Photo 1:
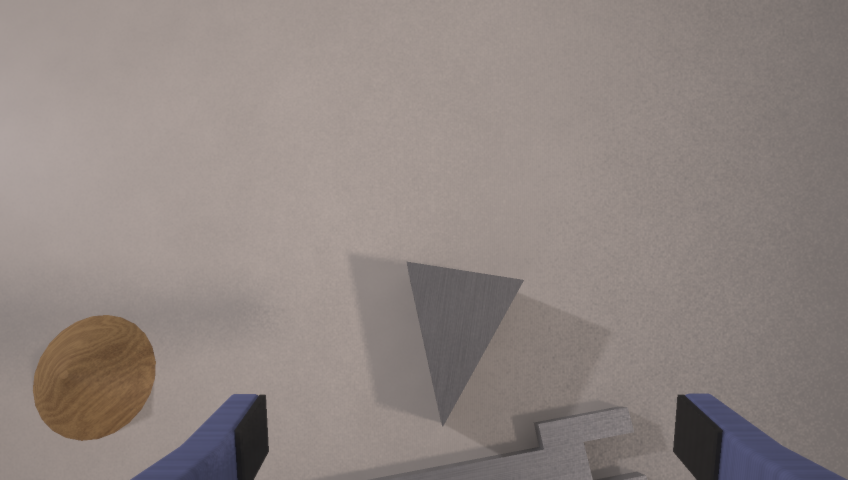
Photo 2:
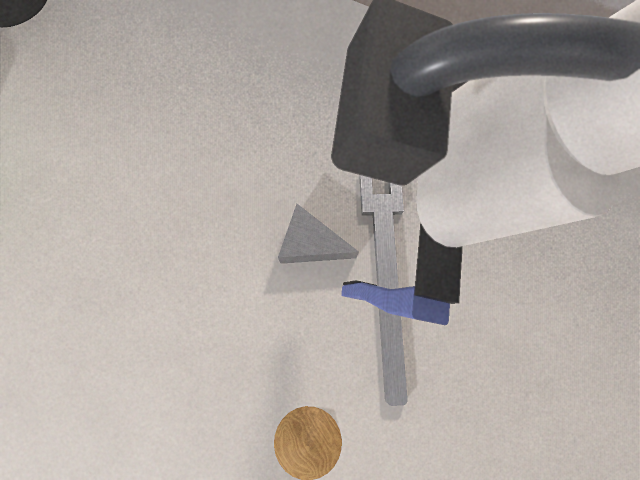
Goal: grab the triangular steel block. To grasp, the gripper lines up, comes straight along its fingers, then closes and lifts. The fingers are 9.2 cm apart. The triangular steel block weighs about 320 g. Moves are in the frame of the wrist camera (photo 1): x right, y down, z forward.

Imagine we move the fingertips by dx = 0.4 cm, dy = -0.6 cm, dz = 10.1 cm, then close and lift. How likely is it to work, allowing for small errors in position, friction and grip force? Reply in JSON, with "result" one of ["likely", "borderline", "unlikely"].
{"result": "likely"}

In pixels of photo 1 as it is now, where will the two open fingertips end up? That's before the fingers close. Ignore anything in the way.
(349, 323) and (567, 323)

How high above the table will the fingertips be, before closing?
1.9 cm
